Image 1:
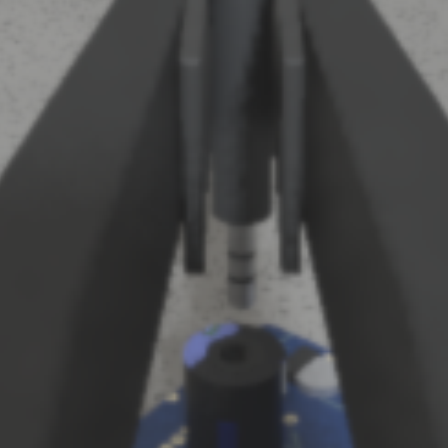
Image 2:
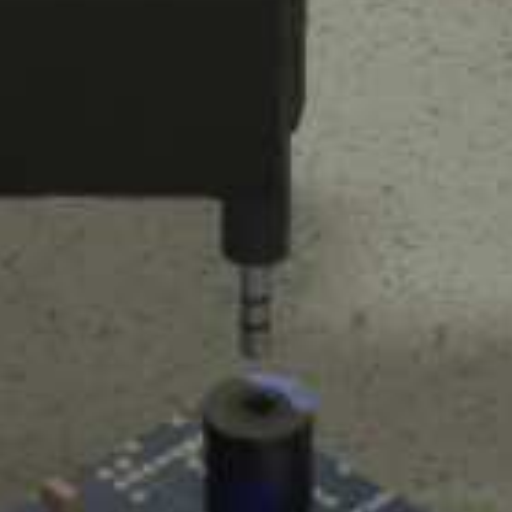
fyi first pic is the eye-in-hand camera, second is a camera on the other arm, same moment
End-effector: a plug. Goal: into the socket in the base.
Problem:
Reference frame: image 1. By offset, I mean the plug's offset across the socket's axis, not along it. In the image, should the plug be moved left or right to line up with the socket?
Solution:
Left
